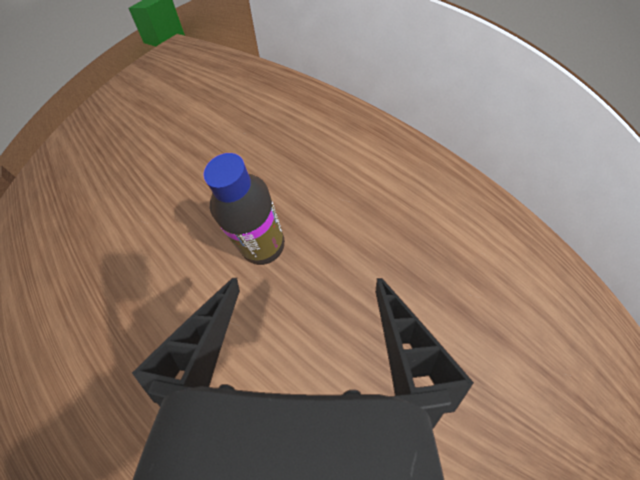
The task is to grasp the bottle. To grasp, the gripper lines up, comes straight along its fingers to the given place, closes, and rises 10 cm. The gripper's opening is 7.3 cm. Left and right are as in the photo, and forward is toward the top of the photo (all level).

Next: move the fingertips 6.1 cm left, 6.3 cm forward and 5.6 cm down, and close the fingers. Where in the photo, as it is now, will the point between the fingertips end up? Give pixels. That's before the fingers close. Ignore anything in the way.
(238, 225)

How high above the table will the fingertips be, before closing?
6.3 cm

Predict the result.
It's held firmly, and lifts cleanly.

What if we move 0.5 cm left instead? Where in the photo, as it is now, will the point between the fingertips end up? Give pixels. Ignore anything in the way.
(296, 285)

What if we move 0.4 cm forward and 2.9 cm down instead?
(309, 290)
